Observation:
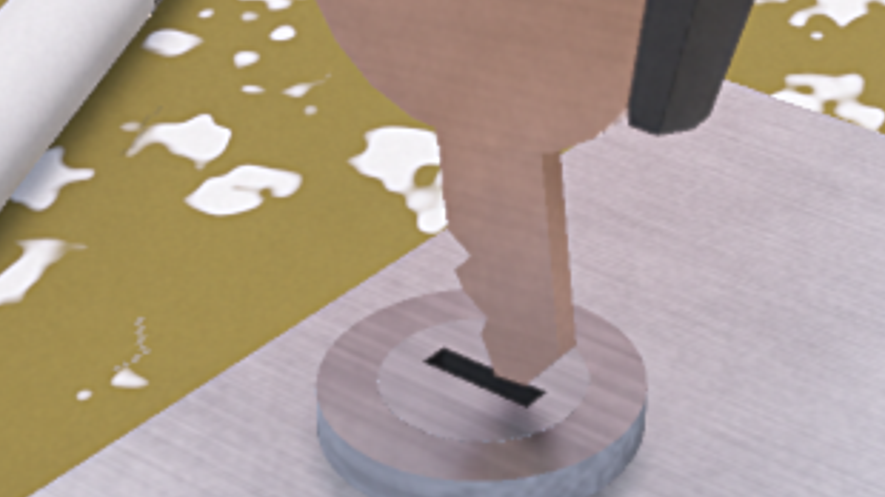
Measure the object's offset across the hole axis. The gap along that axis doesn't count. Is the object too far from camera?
No

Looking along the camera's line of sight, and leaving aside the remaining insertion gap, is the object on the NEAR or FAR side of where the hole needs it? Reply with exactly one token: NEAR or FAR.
NEAR

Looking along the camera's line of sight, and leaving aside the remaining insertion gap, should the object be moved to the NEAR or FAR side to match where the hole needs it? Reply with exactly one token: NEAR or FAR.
FAR

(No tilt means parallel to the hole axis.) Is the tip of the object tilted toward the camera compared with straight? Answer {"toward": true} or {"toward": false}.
{"toward": true}

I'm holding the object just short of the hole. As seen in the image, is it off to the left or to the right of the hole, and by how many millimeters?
To the right, 2.4 mm

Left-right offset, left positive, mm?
-2.4 mm

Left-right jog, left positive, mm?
2.4 mm

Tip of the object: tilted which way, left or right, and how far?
6° to the right
